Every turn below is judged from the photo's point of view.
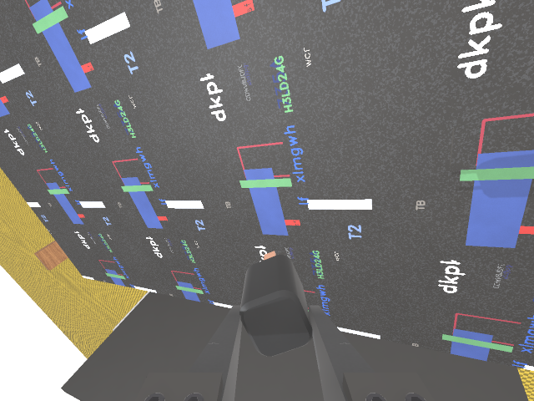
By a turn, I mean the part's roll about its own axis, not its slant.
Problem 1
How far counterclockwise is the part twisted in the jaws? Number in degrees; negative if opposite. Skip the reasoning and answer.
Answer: 23
